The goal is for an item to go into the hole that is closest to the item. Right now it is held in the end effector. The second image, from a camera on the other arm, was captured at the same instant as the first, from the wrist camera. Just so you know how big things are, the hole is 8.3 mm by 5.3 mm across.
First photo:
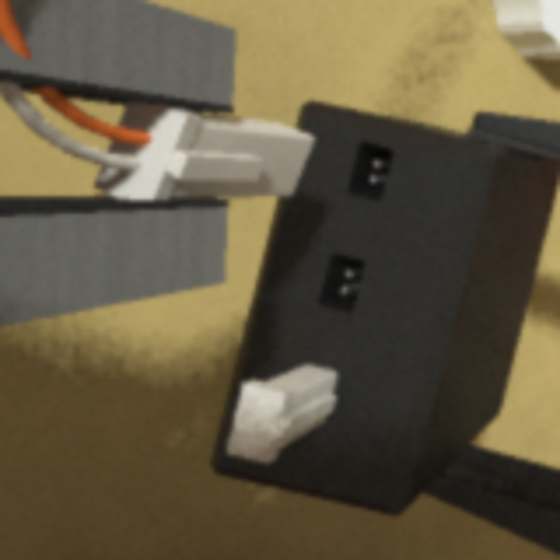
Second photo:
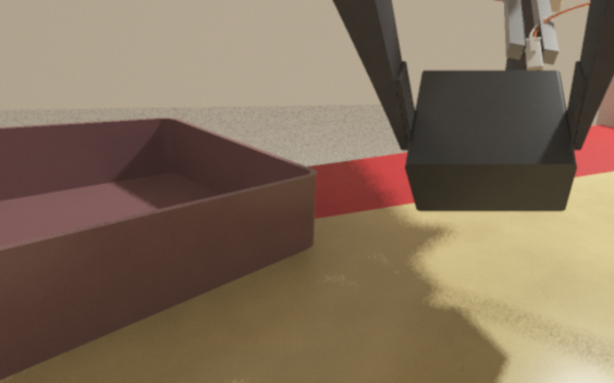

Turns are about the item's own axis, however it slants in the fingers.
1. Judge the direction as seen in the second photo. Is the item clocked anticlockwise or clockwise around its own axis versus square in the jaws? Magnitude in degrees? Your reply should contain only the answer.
anticlockwise, 19°
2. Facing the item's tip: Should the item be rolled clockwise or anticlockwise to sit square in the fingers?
clockwise
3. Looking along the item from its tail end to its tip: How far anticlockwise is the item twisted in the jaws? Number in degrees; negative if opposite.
-19
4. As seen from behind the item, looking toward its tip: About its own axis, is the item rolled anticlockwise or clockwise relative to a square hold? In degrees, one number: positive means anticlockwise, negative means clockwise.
-19
